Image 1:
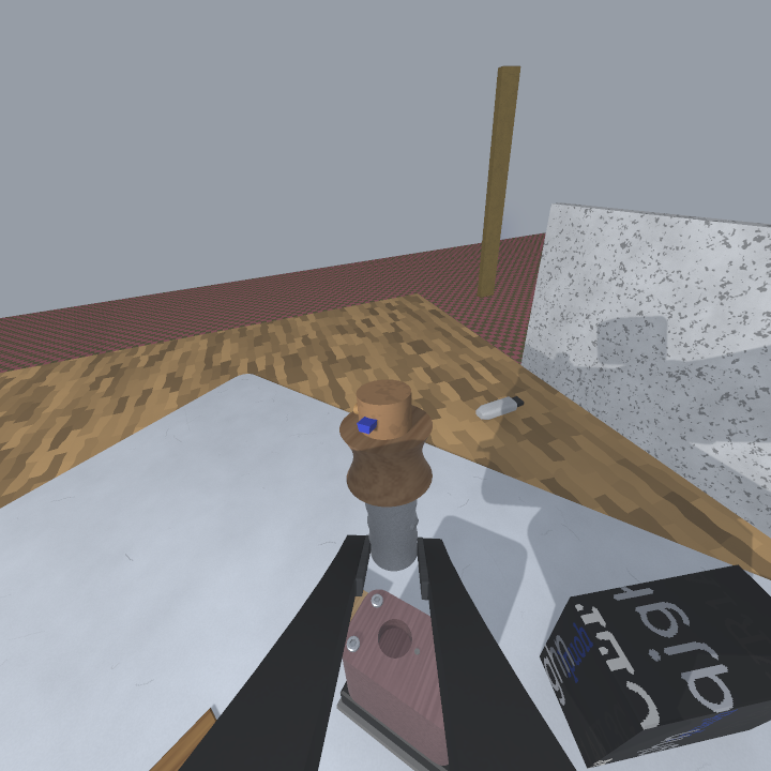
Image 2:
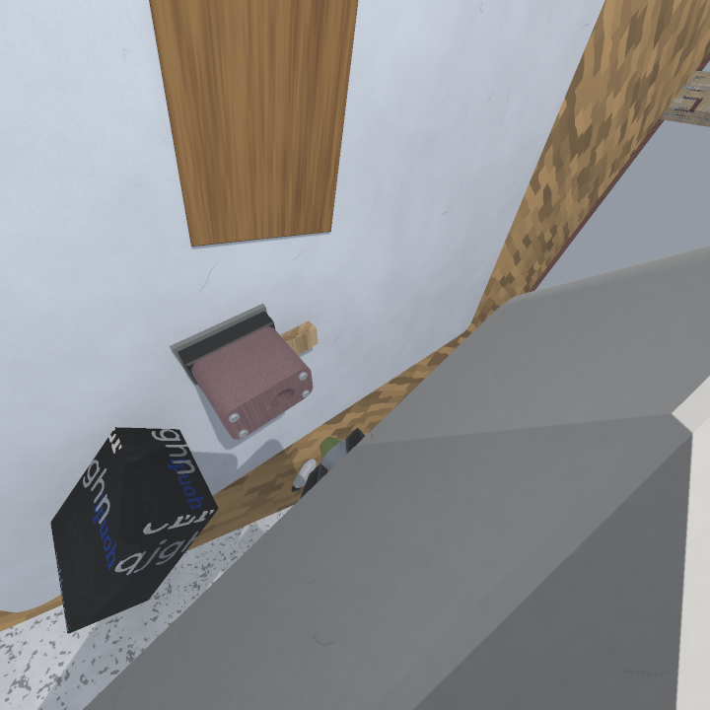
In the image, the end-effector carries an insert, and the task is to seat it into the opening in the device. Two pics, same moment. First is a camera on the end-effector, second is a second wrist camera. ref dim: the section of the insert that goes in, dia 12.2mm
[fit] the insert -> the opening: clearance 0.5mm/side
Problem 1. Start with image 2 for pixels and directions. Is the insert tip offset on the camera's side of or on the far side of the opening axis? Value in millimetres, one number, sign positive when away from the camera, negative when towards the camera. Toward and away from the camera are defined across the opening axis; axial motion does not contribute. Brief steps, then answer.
Image 2: tip at x=325, y=441, opening at x=283, y=397
Image 1: tip at x=395, y=562, opening at x=394, y=637
Let g be the gap along the axis, d the offset away from image 2's camera, and s the offset to the right in image 2
s ≈ 3.1 mm
In image 2 it looks 31.1 mm out along the axis: 0.87 g + 0.5 d - 0.01 s = 31.1
In image 1 it looks 22.5 mm out along the axis: 0.39 g + 0.88 d + 0.28 s = 22.5
Solving: g = 29.1 mm, d = 11.7 mm
Answer: 11.7
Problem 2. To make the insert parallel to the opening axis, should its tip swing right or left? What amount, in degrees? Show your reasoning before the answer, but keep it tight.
Tip at x=325, y=441
10 mm back along its center line: x=337, y=456
If it were straight, that would be at x=336, y=456
The difference has a component of 1.1 px right
At about 2.04 px/mm, that's 1.1 / 2.04 = 0.5 mm
Its tail end leans asin(0.5 / 10) = 3° that way, so its tip points left
Answer: right, 3°
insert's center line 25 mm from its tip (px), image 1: x=391, y=513
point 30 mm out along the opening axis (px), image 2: x=316, y=440
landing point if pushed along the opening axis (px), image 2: x=294, y=402
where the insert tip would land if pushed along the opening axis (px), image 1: x=395, y=604
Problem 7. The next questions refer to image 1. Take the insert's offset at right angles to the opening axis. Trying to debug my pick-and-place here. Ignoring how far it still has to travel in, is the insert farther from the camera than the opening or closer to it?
Farther
